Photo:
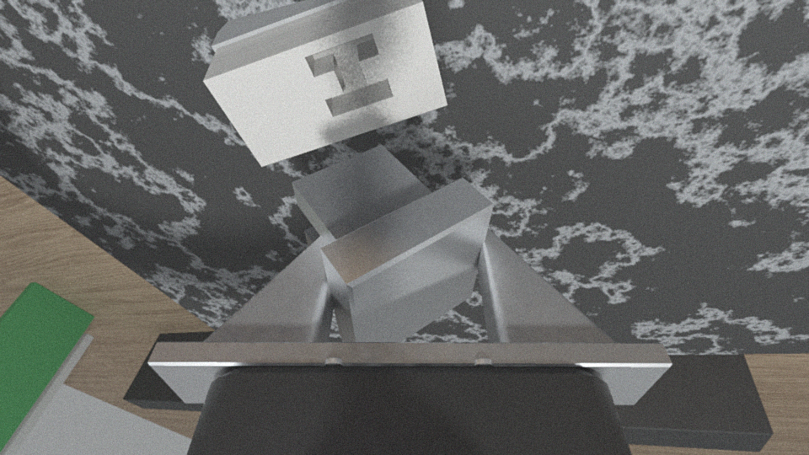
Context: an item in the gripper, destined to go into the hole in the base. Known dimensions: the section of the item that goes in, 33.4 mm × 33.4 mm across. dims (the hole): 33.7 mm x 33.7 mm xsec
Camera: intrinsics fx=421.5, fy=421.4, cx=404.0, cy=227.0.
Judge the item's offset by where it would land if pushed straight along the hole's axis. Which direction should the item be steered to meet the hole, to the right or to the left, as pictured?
It should be steered to the right.
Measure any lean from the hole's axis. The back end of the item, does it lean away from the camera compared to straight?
Yes
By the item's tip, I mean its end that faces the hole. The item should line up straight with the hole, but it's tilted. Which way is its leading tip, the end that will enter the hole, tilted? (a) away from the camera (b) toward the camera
b
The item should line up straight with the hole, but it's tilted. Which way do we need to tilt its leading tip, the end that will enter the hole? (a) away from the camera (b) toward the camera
a
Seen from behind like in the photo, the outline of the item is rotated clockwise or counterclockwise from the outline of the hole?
clockwise
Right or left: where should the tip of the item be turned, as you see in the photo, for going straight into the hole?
right
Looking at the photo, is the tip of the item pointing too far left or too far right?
It's pointing too far left.
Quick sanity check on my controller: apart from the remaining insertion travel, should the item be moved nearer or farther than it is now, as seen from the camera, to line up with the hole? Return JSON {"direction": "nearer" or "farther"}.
{"direction": "nearer"}
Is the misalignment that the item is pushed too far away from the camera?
Yes
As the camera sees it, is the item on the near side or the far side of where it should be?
the far side
